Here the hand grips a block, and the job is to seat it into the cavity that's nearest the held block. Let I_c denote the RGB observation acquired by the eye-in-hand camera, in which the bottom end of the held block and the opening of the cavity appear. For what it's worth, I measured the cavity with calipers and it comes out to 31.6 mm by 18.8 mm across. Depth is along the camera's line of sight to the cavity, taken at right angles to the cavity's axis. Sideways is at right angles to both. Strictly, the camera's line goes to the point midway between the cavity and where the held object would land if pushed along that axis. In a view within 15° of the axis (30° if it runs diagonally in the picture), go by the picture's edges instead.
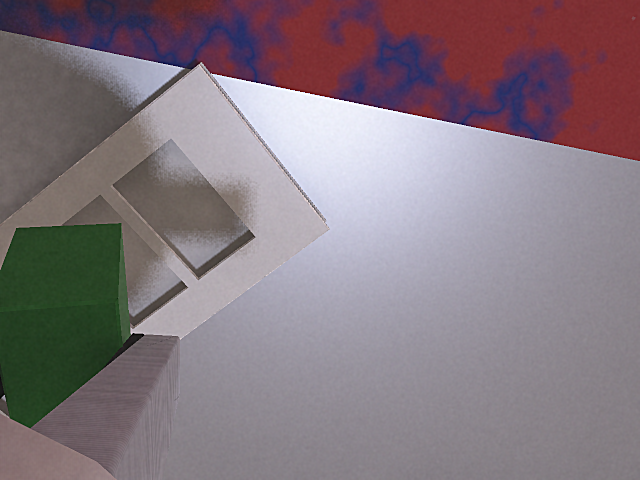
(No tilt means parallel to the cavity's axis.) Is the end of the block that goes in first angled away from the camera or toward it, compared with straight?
toward

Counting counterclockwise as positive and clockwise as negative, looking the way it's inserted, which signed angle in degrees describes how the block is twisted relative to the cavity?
-40°

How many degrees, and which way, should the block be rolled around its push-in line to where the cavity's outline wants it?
40° counterclockwise.

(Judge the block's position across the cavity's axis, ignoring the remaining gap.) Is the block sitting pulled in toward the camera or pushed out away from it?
Pulled in toward the camera, 5 mm.

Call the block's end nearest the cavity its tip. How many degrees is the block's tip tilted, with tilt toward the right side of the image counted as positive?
-12°

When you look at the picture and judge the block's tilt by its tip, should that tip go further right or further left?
The tip should go further right.

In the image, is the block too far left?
Yes
